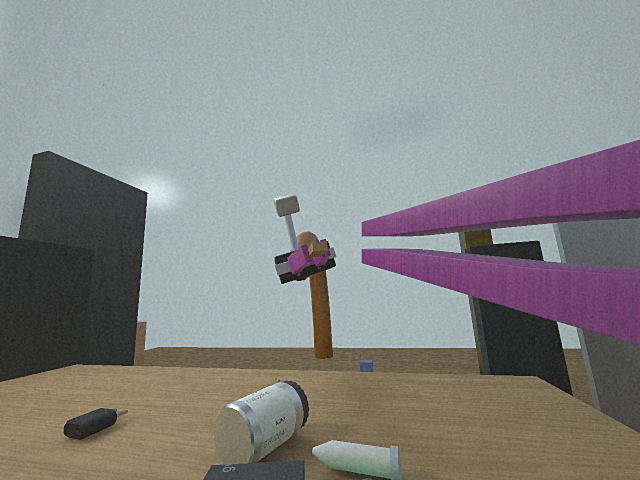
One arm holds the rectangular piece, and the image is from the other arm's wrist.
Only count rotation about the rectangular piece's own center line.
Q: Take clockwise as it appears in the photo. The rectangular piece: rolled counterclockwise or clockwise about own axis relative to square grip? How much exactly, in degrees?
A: 13° clockwise
